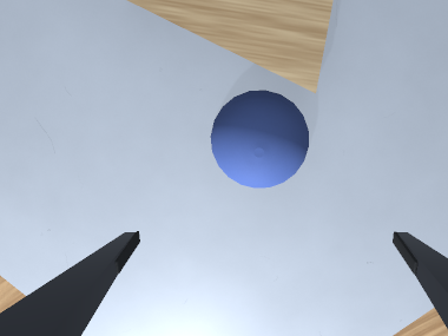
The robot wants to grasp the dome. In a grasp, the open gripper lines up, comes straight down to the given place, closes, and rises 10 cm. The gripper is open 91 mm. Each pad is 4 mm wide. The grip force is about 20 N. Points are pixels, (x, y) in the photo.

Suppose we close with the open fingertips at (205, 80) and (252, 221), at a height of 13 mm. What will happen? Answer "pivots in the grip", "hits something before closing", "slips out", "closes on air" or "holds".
slips out
